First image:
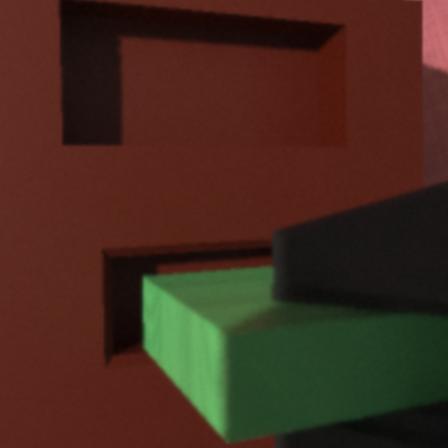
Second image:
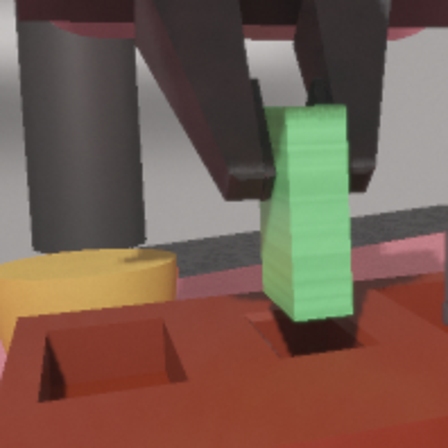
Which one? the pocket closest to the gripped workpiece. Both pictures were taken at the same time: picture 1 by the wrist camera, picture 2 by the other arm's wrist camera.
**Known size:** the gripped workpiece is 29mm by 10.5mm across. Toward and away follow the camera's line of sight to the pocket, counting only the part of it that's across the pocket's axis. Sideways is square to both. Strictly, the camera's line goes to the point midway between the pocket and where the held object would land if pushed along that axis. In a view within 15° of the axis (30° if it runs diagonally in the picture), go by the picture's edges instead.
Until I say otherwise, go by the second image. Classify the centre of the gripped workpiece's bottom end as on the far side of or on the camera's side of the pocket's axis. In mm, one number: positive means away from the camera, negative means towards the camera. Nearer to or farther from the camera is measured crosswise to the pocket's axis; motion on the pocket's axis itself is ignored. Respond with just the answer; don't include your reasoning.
1.0
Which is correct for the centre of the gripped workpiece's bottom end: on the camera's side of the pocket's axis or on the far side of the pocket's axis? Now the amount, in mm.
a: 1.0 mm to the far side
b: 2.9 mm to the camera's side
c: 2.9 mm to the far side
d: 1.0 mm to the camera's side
a
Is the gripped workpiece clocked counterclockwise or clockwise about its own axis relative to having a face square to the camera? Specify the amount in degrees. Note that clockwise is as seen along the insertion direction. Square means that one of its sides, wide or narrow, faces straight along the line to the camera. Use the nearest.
counterclockwise, 13°
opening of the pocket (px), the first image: (220, 298)
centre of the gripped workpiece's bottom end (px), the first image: (237, 302)
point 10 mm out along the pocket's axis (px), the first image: (242, 309)
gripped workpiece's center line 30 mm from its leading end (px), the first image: (324, 349)
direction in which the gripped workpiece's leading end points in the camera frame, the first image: [-0.44, -0.03, 0.90]
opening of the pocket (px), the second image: (307, 328)
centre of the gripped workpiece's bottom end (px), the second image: (305, 302)
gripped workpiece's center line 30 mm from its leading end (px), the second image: (299, 148)
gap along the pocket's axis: 4.9 mm
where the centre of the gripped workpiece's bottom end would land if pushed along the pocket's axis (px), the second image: (306, 327)
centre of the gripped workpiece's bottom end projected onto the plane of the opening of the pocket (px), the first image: (226, 297)
